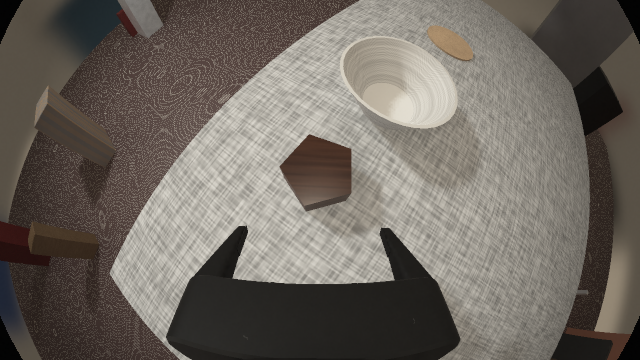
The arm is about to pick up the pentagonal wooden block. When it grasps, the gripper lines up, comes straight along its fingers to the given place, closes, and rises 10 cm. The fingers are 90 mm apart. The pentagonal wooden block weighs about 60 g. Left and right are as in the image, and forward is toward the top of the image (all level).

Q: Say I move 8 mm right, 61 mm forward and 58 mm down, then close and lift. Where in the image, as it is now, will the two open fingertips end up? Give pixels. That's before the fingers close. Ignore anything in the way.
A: [277, 171] and [367, 172]

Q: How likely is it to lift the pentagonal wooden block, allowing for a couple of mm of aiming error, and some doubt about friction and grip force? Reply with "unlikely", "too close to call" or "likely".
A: likely
